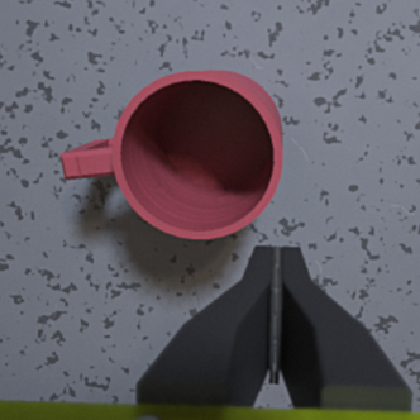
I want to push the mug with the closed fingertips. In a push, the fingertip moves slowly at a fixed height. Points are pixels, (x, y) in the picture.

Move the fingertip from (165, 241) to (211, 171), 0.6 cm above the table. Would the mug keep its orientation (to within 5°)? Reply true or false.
false
